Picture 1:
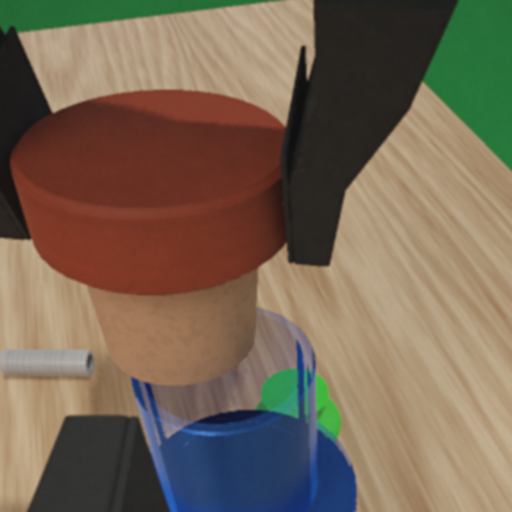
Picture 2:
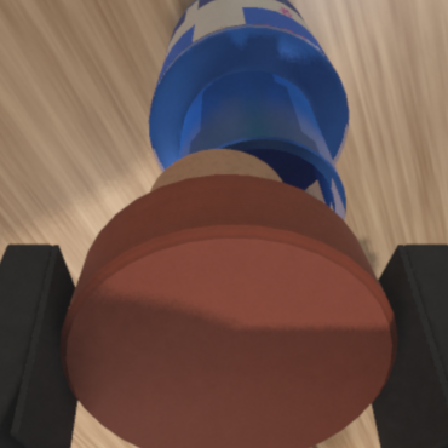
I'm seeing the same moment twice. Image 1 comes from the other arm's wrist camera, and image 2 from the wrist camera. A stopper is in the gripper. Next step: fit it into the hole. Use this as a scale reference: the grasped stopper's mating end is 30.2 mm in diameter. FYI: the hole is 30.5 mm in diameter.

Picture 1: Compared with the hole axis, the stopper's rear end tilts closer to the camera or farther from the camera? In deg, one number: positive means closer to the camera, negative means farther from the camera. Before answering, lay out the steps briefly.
If it were straight, the stopper would be seen about 49° from end-on
It's seen about 51° from end-on
Its rear end leans 51 - 49 = 2° farther from the camera, so its leading end points closer to the camera
Answer: -2
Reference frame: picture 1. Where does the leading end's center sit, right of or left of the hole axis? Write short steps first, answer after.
Leading end at (182, 335), hole at (223, 362)
Gap along the axis ≈ 3.8 mm
Pushed straight in, it lands at (185, 349)
Its miss has a component of 35.5 px left
Scale that way ≈ 5.27 px/mm
Offset = 35.5 / 5.27 = 6.7 mm
Answer: left
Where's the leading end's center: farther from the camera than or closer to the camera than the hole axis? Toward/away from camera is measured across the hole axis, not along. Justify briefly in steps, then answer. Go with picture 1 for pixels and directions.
Picture 1: leading end at (182, 335), hole at (223, 362)
Picture 2: leading end at (217, 216), hole at (258, 217)
Let g be the gap along the axis, d the offset away from picture 1's camera, and s the offset to the right in picture 1
s ≈ -6.7 mm
In picture 1 it looks 6.3 mm out along the axis: 0.72 g + 0.7 d + 0.02 s = 6.3
In picture 2 it looks -1.2 mm out along the axis: 0.57 g - 0.81 d - 0.14 s = -1.2
Solving: g = 3.8 mm, d = 5.3 mm
Answer: farther
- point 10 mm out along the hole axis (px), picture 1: (217, 323)
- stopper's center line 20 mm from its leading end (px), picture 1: (169, 243)
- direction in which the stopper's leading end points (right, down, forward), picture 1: [-0.02, 0.71, 0.70]
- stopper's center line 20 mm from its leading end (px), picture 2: (222, 281)
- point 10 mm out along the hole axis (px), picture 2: (261, 248)
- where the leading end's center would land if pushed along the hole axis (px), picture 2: (217, 205)
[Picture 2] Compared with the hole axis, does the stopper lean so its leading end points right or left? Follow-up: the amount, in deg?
2° left
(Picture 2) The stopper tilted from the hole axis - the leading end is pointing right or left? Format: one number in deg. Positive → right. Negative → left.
-2
